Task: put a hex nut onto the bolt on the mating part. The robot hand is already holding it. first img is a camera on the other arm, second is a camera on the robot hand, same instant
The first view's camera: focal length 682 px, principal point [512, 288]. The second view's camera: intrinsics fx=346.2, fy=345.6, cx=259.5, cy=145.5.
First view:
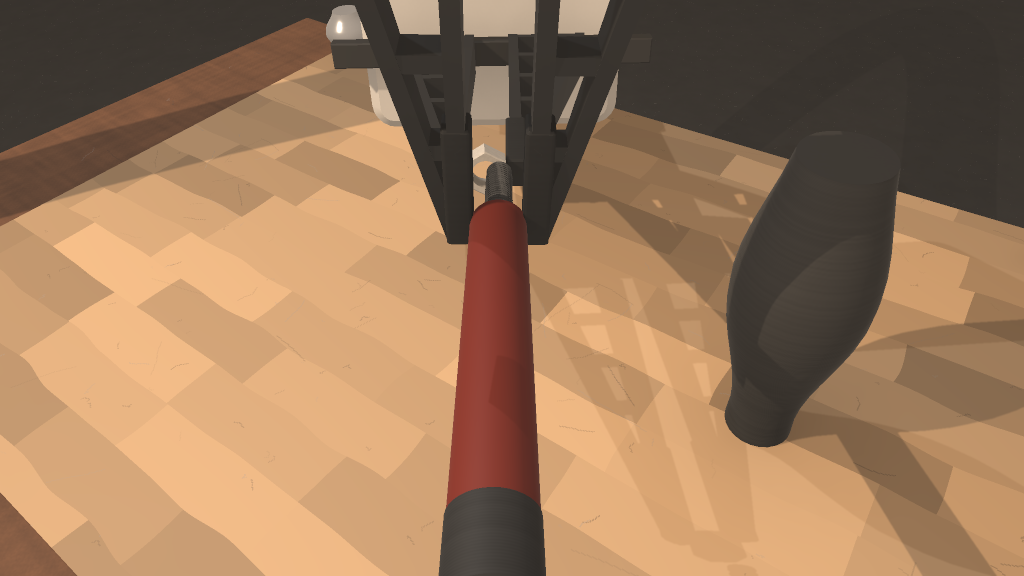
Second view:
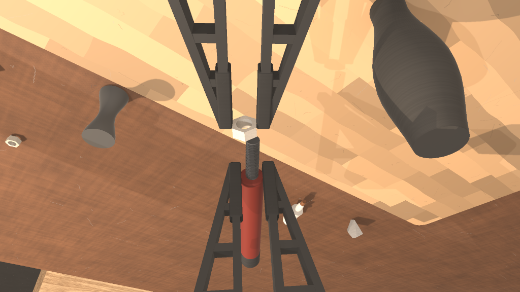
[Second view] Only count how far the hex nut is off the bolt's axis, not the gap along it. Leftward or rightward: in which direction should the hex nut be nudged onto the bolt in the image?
Rightward
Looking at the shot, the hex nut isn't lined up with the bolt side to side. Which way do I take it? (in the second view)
Right
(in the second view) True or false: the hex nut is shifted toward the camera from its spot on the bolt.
False
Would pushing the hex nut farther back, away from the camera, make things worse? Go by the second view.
Yes
